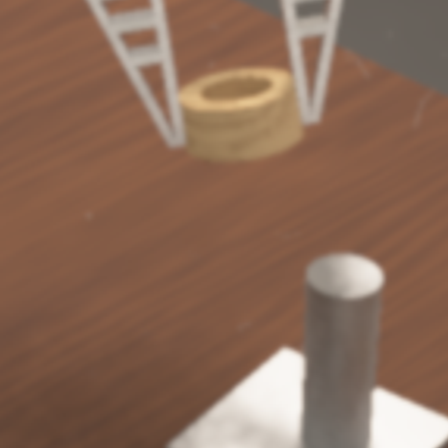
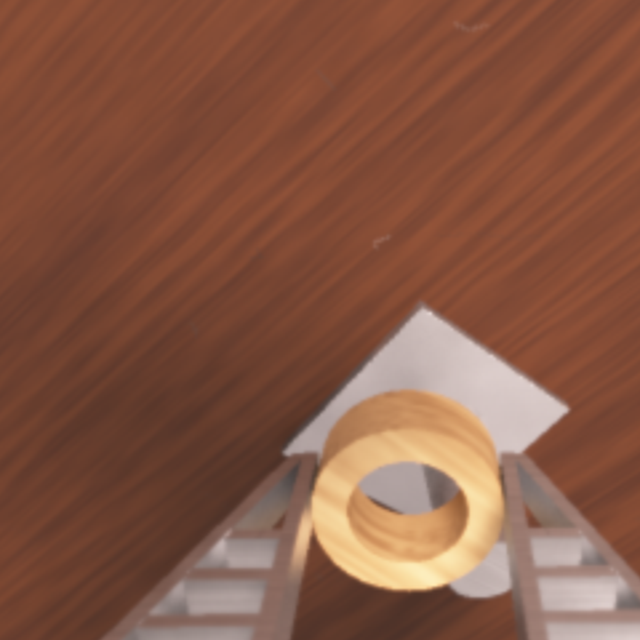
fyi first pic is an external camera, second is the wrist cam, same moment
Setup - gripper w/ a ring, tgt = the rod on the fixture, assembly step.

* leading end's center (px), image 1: [245, 140]
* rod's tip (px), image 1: [344, 275]
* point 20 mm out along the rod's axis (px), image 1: [348, 200]
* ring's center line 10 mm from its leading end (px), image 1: [238, 101]
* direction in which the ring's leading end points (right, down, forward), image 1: [0.18, 0.96, 0.21]
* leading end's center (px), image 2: [410, 468]
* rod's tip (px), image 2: [488, 570]
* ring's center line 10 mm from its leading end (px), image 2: [408, 502]
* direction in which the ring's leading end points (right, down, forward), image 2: [-0.05, -0.50, 0.87]
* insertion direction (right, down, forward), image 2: [-0.20, -0.67, 0.72]
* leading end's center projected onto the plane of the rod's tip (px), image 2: [400, 423]
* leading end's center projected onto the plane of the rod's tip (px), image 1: [243, 180]
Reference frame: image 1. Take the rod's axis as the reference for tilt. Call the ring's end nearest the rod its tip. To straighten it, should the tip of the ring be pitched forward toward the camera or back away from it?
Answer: The tip should be pitched back away from the camera.
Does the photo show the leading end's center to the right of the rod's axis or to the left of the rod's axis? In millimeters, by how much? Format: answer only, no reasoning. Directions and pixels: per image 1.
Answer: left, 24 mm
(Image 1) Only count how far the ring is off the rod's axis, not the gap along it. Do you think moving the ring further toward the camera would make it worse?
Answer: No
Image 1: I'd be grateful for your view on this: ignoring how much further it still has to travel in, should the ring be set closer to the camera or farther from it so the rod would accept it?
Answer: closer
